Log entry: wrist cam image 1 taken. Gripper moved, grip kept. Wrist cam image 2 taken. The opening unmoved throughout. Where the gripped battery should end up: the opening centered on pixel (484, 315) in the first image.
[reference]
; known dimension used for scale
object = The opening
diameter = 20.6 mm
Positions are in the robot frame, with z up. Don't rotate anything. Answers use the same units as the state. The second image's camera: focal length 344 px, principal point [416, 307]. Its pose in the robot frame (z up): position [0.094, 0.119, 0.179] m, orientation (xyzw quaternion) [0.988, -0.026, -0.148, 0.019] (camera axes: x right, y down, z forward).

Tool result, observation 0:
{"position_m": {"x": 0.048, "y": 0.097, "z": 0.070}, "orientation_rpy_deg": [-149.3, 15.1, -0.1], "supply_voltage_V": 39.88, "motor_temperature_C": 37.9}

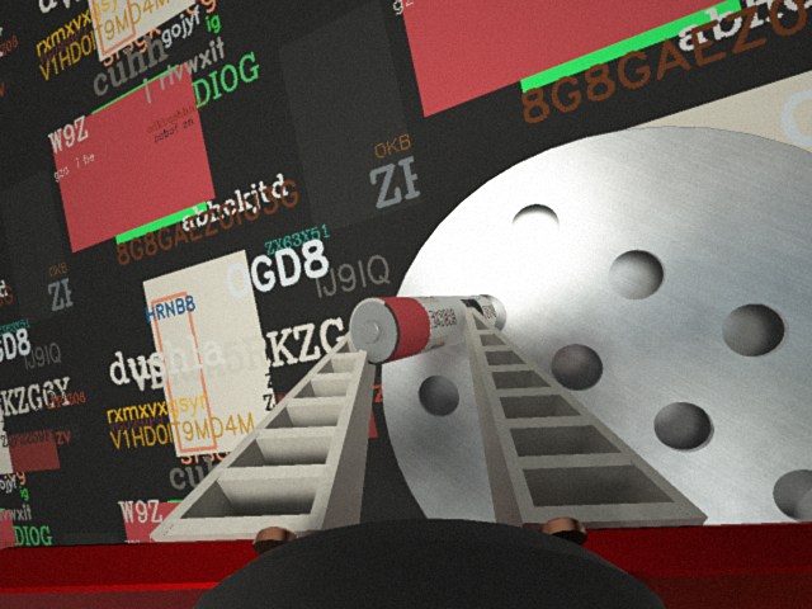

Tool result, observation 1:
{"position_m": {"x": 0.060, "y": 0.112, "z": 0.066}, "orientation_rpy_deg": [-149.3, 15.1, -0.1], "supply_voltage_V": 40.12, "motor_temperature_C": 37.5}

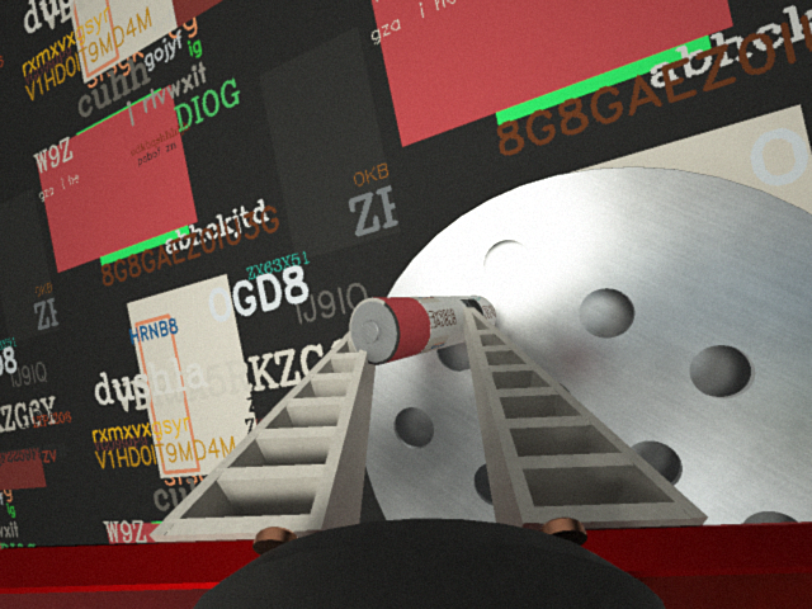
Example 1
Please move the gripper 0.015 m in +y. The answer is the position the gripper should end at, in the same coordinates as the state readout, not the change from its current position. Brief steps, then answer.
Now at {"x": 0.060, "y": 0.112, "z": 0.066}
Move by {"x": 0.000, "y": 0.015, "z": 0.000}
x: 0.060 + 0.000 = 0.060
y: 0.112 + 0.015 = 0.127
z: 0.066 + 0.000 = 0.066
So: {"x": 0.060, "y": 0.127, "z": 0.066}
